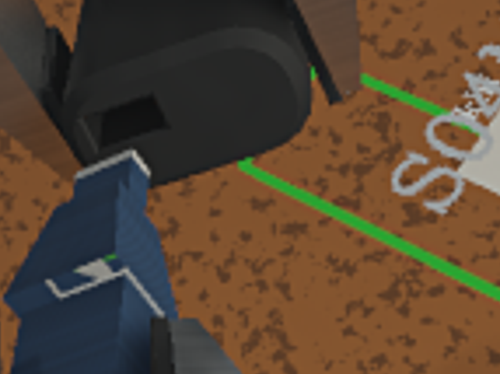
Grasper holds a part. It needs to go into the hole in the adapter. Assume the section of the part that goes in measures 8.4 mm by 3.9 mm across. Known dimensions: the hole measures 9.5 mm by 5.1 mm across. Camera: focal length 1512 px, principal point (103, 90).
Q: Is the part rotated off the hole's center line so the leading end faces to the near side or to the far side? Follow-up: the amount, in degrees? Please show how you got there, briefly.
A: Leading end at (112, 170)
30 mm back along its center line: (89, 347)
If it were straight, that would be at (93, 328)
The difference has a component of 20.2 px to the far side
At about 7.05 px/mm, that's 20.2 / 7.05 = 2.9 mm
Its rear end leans asin(2.9 / 30) = 6° that way, so its leading end points to the near side
Final answer: near side, 6°
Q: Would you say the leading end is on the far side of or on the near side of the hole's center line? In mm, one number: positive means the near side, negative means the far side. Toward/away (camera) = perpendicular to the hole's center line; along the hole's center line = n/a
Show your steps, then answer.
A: Leading end at (112, 170), hole at (124, 123)
Gap along the axis ≈ 5.1 mm
Pushed straight in, it lands at (115, 147)
Its miss has a component of 24.7 px to the far side
Scale that way ≈ 6.58 px/mm
Offset = 24.7 / 6.58 = 3.8 mm
Final answer: -3.8
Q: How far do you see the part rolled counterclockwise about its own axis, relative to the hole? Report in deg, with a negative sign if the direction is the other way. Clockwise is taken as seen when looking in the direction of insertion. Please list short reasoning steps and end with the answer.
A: Across its leading end, its midline runs from (86, 181) to (140, 159)
Matched to the hole, that would run from (84, 178) to (142, 162)
So it's rolled about 8° counterclockwise
Final answer: 8
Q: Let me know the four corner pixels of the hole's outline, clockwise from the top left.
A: (81, 119), (151, 96), (167, 128), (98, 151)
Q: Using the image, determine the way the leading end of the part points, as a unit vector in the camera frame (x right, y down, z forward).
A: [0.09, -0.60, 0.80]
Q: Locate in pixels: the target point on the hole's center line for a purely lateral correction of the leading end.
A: (121, 146)
